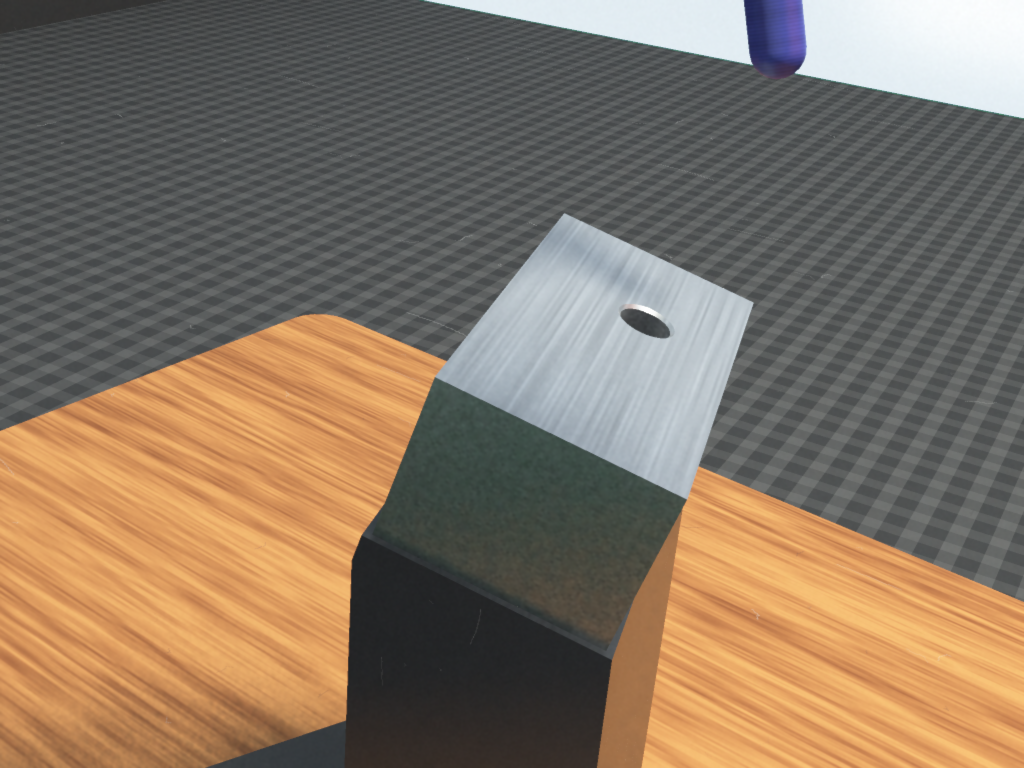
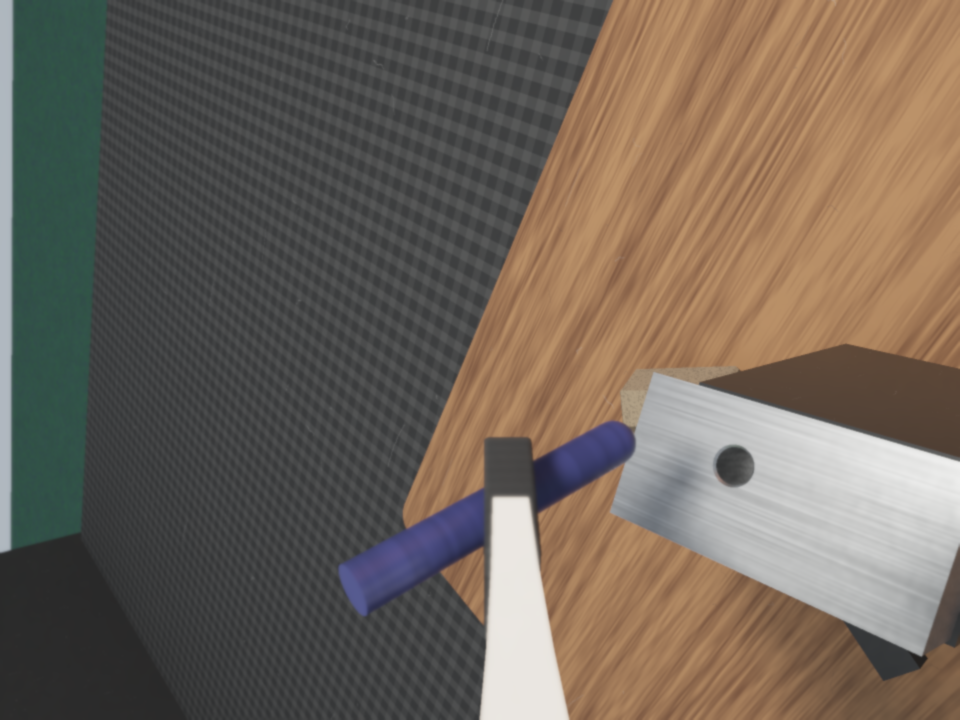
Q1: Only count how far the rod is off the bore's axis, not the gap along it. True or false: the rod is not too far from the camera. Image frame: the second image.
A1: False
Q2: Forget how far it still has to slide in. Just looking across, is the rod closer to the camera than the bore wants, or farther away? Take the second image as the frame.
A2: farther away
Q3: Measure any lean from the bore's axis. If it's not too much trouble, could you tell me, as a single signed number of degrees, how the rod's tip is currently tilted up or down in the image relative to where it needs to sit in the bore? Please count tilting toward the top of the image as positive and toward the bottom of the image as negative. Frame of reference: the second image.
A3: +30°
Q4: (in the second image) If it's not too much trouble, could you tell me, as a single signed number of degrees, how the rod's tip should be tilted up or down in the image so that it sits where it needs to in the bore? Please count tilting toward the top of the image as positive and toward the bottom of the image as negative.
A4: -30°
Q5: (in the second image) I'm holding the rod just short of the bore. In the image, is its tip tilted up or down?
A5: Up
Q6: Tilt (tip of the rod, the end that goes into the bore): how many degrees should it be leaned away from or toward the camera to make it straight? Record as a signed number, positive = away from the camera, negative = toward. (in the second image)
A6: 15°
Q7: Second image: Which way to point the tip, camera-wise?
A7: Away from the camera.
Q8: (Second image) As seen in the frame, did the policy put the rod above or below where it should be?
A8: Above
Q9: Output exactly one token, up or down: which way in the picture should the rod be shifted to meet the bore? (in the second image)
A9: down
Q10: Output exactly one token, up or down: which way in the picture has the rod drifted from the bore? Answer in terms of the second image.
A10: up
